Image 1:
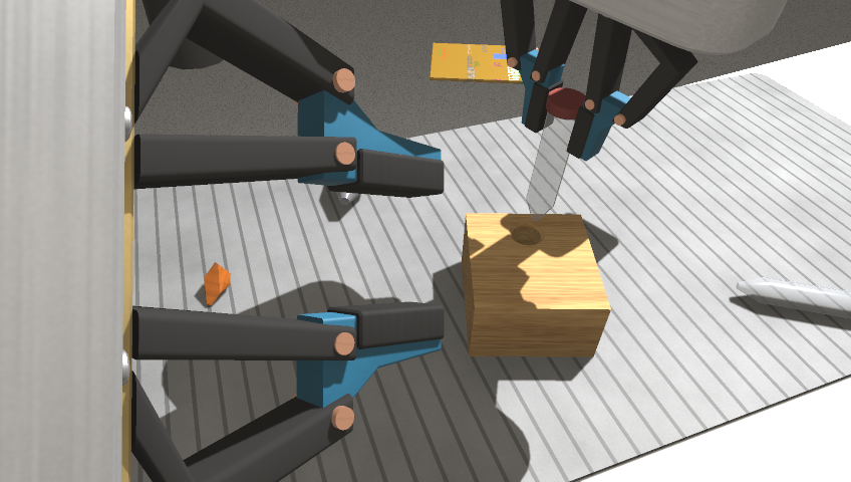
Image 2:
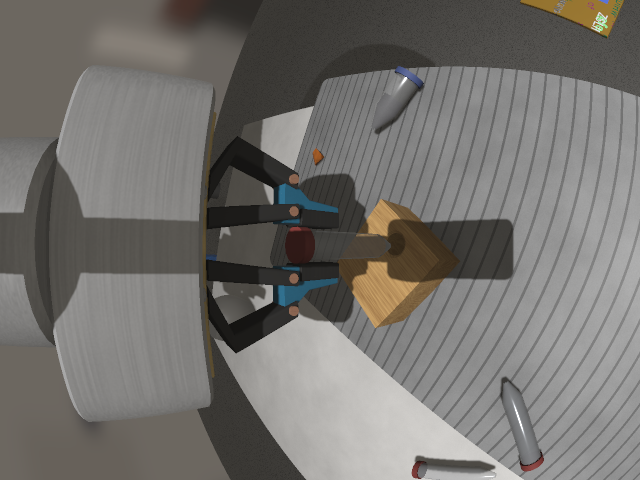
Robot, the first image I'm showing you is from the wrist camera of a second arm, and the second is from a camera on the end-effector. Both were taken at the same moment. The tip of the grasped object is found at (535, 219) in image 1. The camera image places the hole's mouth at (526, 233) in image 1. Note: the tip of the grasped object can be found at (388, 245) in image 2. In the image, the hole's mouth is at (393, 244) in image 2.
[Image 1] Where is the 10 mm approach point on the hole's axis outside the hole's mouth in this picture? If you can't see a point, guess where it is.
(529, 219)

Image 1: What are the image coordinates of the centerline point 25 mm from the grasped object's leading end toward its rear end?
(544, 184)

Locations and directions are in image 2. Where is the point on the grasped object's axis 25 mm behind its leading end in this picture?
(365, 245)

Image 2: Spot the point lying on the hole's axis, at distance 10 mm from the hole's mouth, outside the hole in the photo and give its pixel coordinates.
(385, 243)

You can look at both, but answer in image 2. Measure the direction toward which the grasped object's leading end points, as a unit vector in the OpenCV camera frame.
[0.76, 0.01, 0.65]

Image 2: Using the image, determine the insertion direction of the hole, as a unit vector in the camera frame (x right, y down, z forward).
[0.76, 0.07, 0.65]

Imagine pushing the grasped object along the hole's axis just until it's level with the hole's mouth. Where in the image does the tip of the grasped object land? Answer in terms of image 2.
(397, 246)

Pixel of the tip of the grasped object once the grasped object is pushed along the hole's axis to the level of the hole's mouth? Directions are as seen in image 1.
(532, 232)

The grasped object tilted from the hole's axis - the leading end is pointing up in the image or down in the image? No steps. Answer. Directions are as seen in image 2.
up

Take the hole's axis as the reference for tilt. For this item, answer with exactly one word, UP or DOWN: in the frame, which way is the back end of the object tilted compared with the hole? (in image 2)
DOWN

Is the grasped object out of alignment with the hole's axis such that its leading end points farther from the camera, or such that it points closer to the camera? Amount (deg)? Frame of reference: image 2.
0.0°

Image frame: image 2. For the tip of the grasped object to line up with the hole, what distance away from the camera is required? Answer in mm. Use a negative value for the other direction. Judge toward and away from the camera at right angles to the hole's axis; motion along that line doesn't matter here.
+3.1
